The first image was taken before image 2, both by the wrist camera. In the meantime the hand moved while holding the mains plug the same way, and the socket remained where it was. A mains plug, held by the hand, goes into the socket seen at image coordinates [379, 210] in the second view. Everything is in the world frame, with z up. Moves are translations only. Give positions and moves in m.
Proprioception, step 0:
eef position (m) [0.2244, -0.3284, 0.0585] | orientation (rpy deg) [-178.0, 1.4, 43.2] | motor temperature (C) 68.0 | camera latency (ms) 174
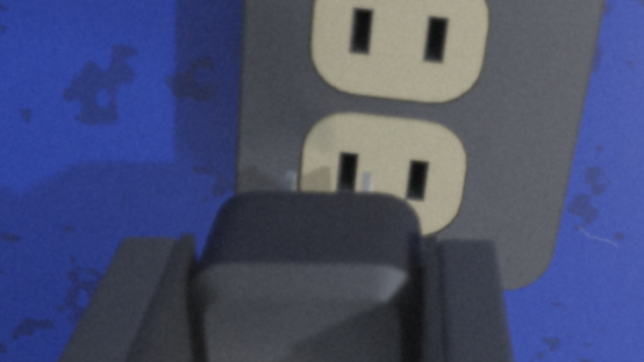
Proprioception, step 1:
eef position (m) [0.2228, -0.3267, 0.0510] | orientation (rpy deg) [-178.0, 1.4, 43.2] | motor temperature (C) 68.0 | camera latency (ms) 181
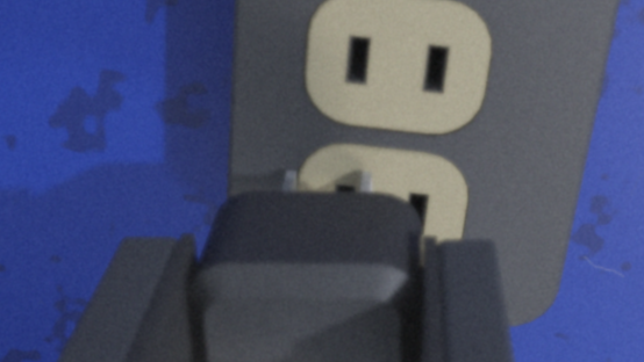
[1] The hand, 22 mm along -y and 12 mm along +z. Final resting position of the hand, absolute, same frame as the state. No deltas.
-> [0.2228, -0.3487, 0.0630]
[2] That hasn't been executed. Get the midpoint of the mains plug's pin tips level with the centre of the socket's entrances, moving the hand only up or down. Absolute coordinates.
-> [0.2228, -0.3267, 0.0494]
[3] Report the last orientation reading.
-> [-178.0, 1.4, 43.2]
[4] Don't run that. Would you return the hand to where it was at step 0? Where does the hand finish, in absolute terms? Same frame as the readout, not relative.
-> [0.2244, -0.3284, 0.0585]
